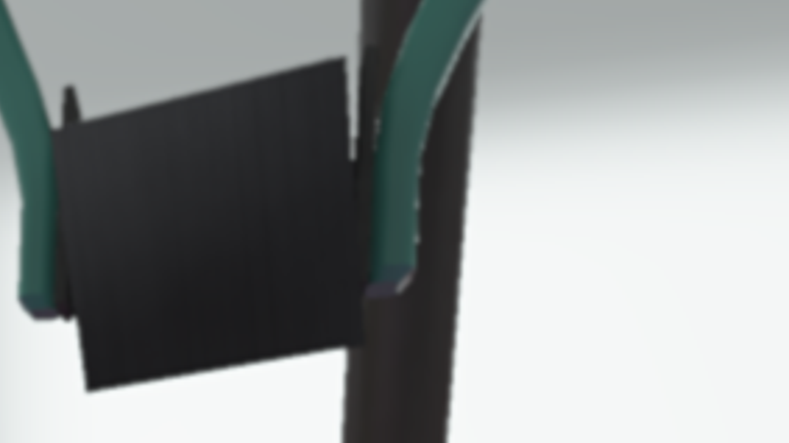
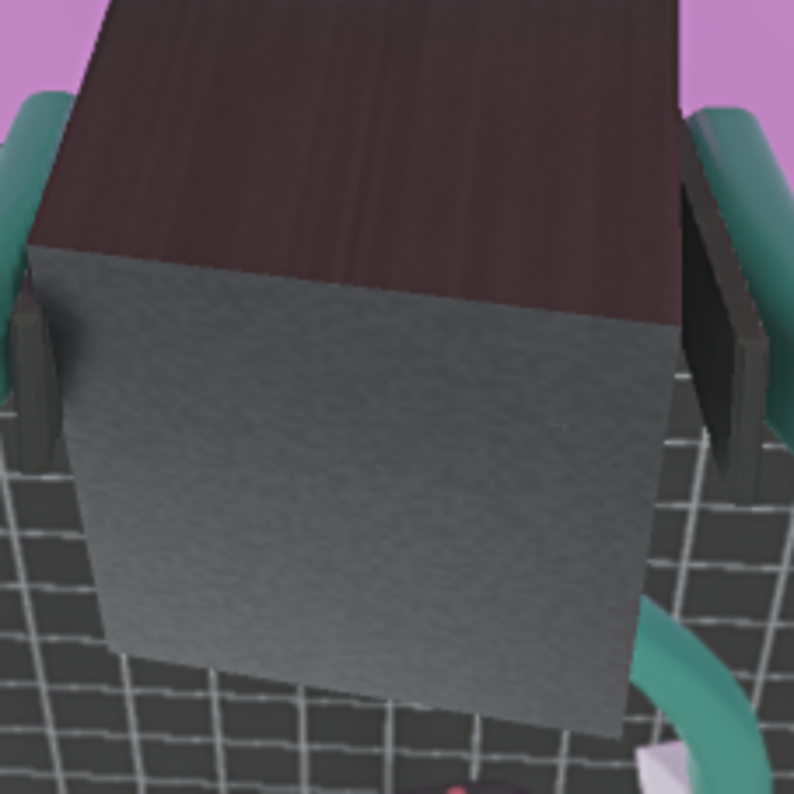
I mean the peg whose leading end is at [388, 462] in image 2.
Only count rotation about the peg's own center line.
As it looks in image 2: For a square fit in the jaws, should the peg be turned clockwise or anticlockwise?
anticlockwise
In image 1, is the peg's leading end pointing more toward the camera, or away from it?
toward
